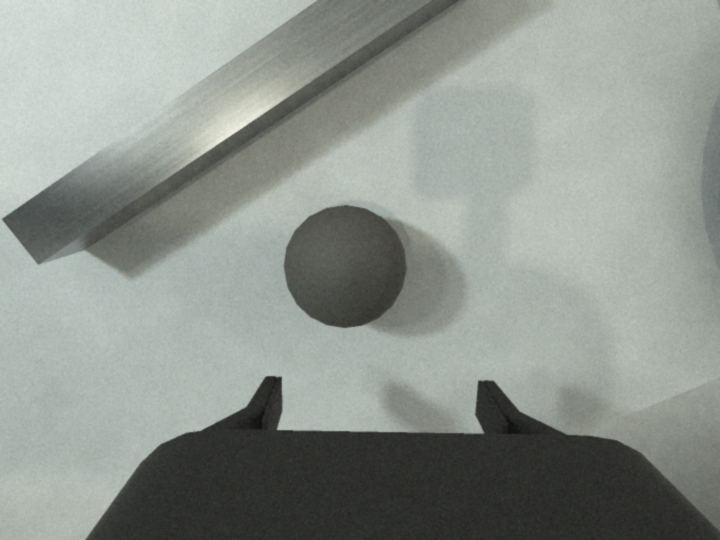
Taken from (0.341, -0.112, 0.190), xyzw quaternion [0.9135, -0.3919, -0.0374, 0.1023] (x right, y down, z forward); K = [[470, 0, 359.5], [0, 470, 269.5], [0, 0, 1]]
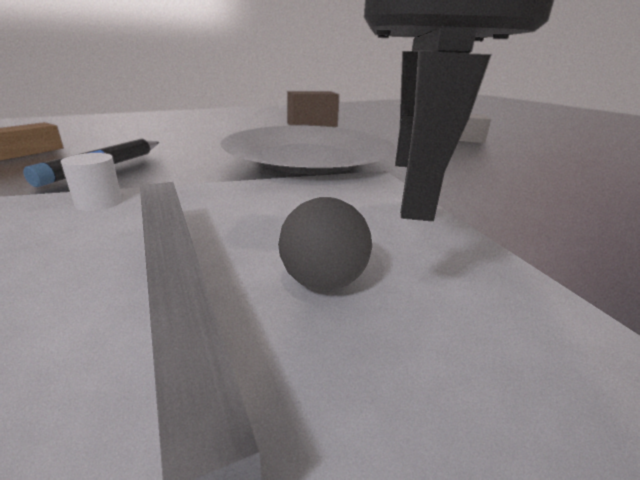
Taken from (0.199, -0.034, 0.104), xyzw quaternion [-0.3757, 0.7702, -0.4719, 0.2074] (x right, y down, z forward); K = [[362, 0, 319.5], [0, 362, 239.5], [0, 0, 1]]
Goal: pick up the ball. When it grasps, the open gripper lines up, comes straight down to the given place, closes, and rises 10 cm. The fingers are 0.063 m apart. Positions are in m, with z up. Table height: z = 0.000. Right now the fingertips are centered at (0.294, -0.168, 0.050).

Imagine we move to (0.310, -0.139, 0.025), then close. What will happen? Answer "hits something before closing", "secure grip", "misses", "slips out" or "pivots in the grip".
secure grip

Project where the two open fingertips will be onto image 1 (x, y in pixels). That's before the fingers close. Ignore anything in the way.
(262, 280) and (436, 284)

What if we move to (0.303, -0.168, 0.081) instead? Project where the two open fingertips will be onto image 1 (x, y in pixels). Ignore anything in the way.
(285, 429) and (530, 434)

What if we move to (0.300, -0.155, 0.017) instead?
(280, 321) and (443, 325)

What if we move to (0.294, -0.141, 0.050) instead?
(218, 339) and (418, 343)

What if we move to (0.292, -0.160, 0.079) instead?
(237, 436) and (479, 440)
